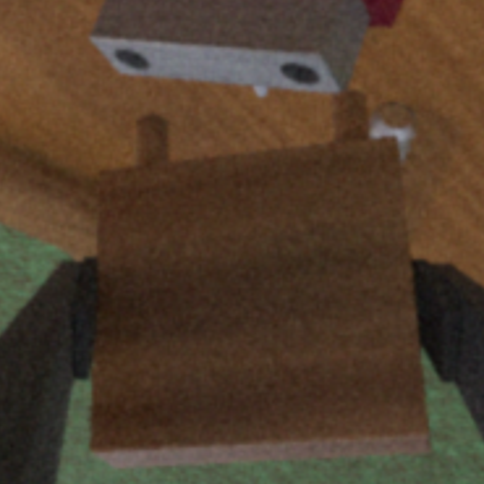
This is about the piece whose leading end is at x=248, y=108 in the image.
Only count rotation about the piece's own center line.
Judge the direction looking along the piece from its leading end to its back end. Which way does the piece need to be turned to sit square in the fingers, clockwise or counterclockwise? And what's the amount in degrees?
counterclockwise, 15 deg
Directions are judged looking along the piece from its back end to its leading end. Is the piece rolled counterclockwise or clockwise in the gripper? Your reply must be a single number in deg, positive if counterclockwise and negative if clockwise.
15
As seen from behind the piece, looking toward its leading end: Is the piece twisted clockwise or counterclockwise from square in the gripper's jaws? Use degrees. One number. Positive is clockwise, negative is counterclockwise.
-15
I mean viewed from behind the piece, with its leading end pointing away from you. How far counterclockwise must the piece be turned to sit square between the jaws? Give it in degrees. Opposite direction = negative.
-15
